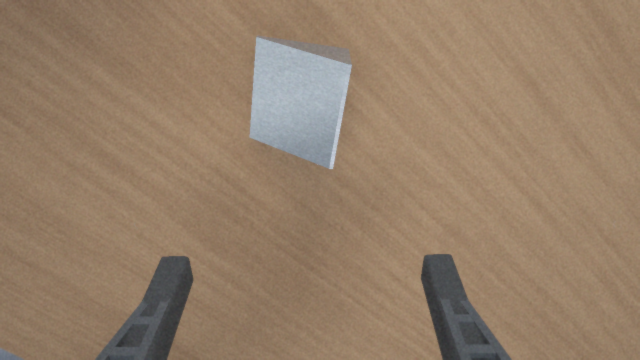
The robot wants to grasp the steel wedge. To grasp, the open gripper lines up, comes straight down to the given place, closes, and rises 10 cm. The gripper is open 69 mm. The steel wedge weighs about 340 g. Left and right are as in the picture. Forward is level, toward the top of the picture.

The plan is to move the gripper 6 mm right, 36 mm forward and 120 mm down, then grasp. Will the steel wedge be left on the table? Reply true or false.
true
